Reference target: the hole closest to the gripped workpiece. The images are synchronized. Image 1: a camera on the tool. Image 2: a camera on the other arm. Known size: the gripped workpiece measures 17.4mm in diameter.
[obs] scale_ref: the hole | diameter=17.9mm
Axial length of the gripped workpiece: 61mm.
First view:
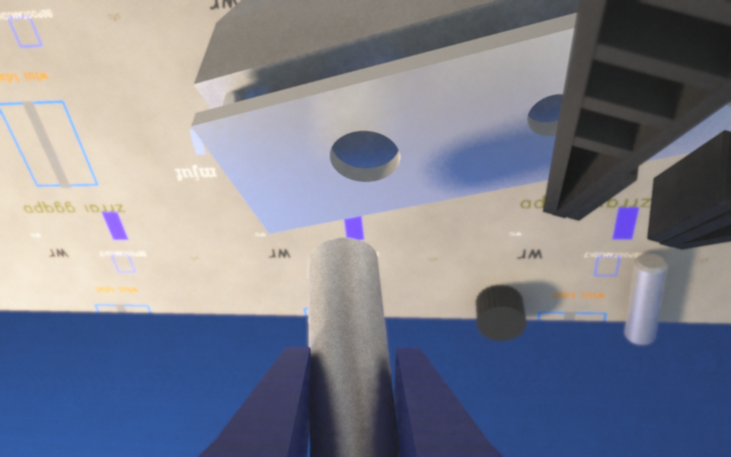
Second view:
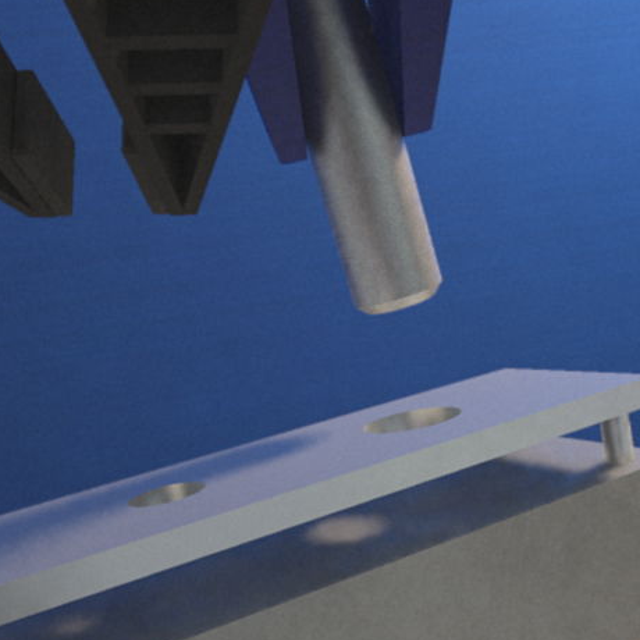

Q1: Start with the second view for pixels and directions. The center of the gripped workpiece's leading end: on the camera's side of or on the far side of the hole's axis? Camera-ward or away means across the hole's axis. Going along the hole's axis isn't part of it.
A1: far side

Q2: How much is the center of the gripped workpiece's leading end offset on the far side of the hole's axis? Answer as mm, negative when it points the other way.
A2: 16

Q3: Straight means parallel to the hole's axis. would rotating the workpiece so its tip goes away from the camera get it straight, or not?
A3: no

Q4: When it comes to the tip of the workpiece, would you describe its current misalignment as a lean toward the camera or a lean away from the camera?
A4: Away

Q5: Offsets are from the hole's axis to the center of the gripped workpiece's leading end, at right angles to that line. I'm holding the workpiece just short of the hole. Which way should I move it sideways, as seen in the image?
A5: Left.

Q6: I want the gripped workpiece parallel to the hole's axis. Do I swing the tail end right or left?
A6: right

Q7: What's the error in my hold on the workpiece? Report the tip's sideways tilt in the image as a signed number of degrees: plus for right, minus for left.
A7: 5°
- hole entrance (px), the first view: (364, 157)
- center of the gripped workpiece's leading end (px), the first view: (342, 254)
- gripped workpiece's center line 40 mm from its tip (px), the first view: (351, 406)
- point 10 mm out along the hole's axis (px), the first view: (363, 186)
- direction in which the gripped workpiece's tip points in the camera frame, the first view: [-0.07, -0.73, 0.68]
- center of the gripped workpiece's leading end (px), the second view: (400, 303)
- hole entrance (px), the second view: (412, 419)
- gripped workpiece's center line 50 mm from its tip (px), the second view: (323, 34)
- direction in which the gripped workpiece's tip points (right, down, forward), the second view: [0.29, 0.92, 0.26]
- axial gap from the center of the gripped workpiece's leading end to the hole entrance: 20 mm
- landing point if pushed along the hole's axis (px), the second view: (419, 402)
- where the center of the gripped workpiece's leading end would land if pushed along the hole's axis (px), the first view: (346, 196)
